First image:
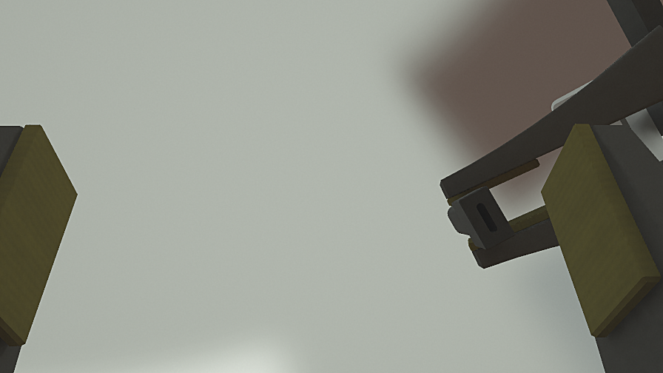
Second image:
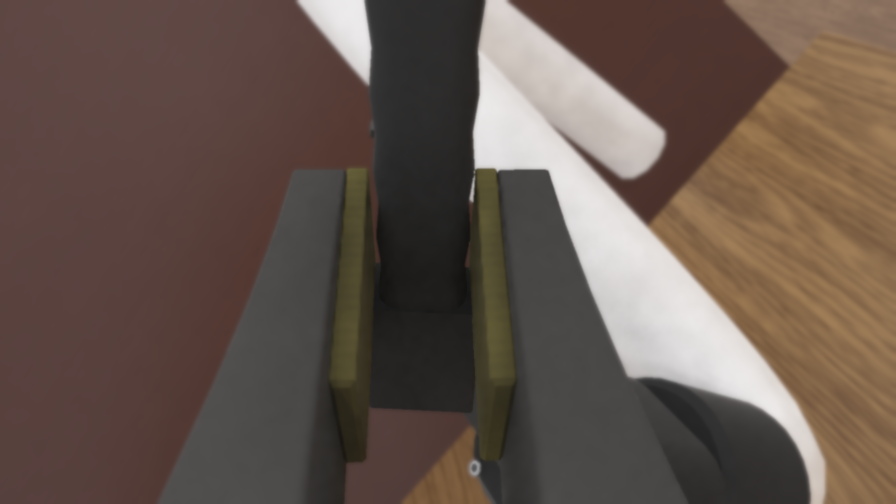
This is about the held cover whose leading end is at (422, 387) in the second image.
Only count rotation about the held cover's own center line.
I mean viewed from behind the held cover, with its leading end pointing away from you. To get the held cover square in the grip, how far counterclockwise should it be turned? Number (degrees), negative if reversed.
+4
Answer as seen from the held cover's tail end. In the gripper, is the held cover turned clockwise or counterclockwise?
Clockwise
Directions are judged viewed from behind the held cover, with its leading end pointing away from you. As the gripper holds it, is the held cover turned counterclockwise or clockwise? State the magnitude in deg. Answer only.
4° clockwise
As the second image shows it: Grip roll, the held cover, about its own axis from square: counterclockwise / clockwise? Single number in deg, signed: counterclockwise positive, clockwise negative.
-4
